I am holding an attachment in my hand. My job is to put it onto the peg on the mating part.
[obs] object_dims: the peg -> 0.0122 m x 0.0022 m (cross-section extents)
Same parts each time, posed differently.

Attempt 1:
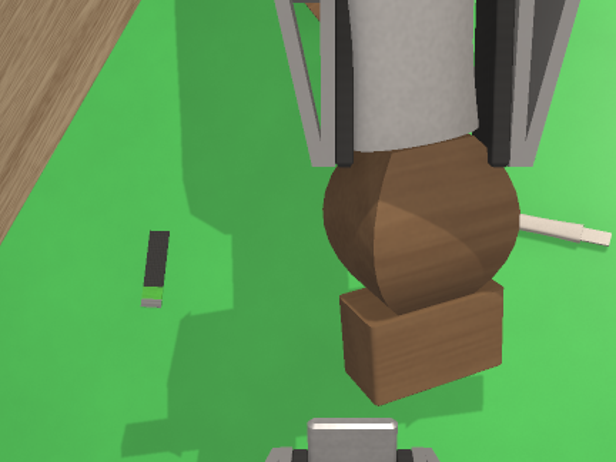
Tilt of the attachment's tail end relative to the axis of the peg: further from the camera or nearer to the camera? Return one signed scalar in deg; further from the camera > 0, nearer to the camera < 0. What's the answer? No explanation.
3

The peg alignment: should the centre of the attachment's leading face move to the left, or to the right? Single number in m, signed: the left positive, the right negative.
0.009

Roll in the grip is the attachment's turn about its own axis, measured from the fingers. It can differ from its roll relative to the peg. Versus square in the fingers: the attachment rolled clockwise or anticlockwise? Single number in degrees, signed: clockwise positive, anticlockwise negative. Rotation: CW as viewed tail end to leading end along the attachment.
-25

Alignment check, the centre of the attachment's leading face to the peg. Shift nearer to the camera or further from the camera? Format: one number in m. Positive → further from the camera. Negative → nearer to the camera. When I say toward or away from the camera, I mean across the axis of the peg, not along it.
-0.010
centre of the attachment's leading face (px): [423, 368]
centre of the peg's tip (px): [352, 420]
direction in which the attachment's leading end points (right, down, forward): [0.07, 0.90, 0.43]
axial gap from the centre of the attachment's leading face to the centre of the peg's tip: 0.002 m

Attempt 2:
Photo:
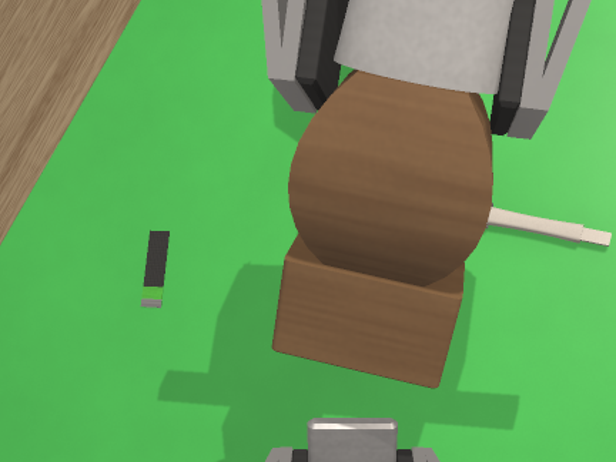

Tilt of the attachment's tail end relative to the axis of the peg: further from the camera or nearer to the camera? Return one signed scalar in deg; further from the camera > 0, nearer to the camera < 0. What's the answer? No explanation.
2

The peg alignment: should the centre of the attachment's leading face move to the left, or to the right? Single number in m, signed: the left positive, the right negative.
0.001

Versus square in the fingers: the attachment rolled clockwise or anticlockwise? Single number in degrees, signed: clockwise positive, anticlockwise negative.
0

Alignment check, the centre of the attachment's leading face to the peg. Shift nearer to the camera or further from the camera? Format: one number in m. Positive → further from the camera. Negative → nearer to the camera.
0.001
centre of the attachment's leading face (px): [359, 348]
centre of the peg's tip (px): [352, 420]
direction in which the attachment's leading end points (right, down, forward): [-0.16, 0.88, 0.44]
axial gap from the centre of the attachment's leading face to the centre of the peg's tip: 0.013 m

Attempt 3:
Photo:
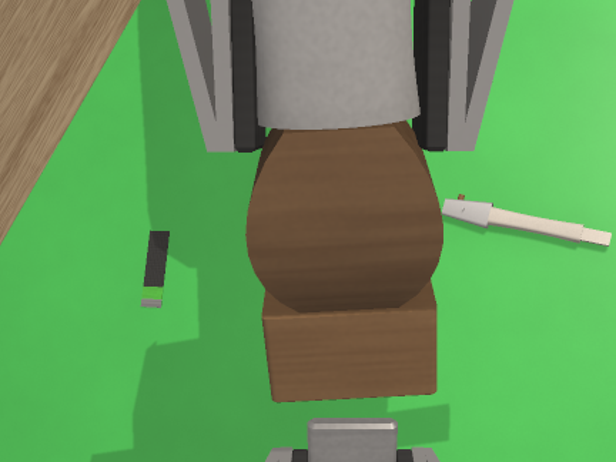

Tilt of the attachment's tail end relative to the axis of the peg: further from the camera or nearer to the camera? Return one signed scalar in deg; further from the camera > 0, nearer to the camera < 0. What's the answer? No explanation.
0

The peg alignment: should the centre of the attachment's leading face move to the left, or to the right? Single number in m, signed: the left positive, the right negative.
0.000

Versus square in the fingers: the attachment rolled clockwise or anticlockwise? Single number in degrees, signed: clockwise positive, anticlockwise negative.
0

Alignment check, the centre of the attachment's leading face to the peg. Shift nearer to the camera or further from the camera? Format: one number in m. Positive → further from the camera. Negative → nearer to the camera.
0.000
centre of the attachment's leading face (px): [353, 374]
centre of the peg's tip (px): [352, 420]
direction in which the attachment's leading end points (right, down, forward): [0.06, 0.87, 0.48]
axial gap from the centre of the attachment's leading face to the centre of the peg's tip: 0.008 m

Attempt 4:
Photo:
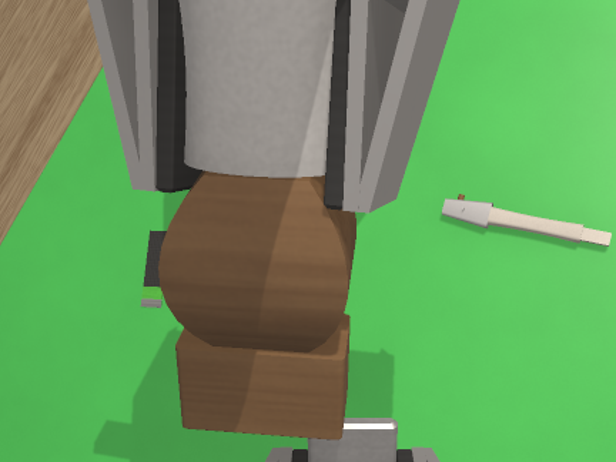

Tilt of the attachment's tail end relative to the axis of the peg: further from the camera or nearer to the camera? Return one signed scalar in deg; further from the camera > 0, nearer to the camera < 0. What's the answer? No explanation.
1

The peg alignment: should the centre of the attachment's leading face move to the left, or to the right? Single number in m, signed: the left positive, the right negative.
-0.011

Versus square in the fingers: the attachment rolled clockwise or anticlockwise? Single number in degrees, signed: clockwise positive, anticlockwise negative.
-11
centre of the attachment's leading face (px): [267, 409]
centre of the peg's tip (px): [352, 420]
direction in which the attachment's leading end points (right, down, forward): [-0.03, 0.88, 0.47]
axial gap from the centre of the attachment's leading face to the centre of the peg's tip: 0.002 m
